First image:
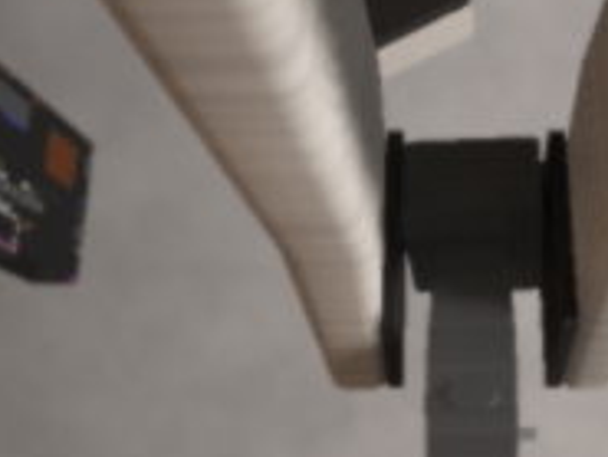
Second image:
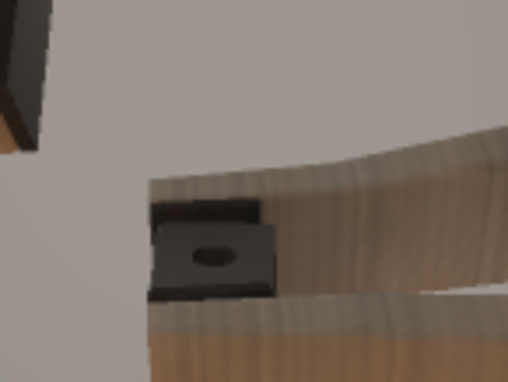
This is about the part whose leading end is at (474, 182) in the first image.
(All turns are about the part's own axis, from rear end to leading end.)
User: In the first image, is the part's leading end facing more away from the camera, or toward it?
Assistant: Away
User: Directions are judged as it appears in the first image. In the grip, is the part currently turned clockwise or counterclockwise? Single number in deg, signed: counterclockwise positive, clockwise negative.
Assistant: 4.9
